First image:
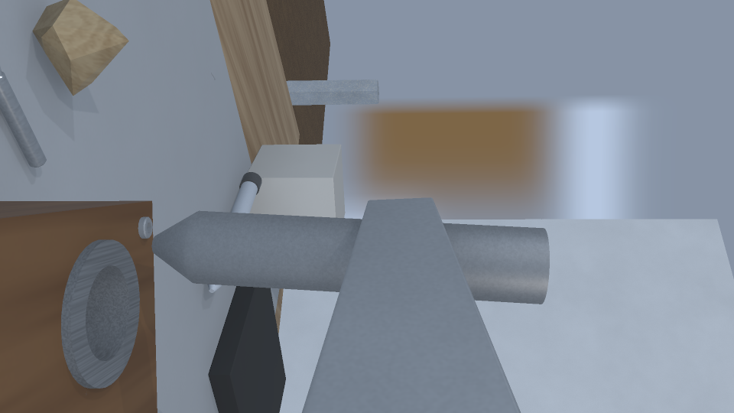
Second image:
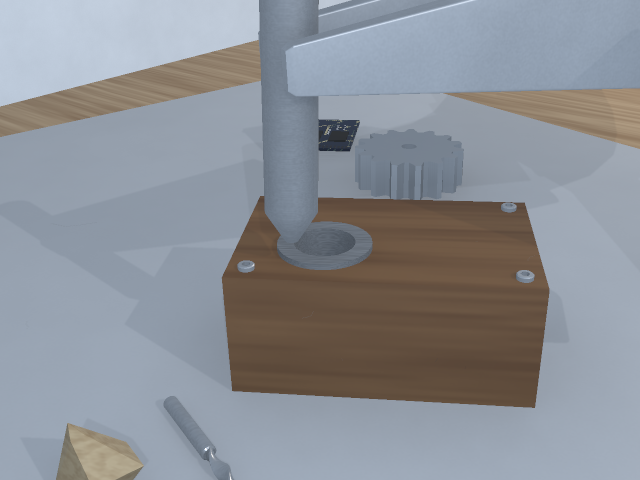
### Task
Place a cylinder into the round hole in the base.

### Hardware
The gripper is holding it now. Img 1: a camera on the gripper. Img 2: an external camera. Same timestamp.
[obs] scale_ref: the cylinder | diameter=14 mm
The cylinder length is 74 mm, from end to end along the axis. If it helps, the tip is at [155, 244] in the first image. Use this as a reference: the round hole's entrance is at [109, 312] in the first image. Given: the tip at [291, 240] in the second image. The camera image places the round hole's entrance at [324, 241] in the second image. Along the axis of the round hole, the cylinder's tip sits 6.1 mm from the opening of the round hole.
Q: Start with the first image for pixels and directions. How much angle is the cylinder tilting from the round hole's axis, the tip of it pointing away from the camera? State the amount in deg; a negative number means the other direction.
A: +1
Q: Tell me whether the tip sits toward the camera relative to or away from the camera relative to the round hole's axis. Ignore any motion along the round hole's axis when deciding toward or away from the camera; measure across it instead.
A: away
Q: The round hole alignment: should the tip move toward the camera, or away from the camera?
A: toward
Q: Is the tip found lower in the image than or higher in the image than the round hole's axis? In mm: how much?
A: 13 mm higher
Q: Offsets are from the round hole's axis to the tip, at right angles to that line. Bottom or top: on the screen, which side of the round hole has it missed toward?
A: top
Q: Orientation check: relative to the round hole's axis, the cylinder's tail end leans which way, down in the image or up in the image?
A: down
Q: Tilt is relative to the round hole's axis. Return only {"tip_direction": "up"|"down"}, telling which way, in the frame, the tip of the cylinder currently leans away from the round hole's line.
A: {"tip_direction": "up"}
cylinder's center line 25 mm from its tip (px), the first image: [282, 251]
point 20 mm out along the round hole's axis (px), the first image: [215, 313]
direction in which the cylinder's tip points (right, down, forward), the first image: [-1.00, -0.05, 0.09]
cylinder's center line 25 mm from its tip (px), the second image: [290, 150]
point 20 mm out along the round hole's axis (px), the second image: [323, 175]
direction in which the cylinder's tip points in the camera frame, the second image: [0.00, 0.91, 0.40]
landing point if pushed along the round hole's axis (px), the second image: [292, 260]
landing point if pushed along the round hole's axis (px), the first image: [125, 244]
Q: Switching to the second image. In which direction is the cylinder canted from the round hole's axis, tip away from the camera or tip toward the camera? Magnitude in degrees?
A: 3° toward
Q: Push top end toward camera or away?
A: toward
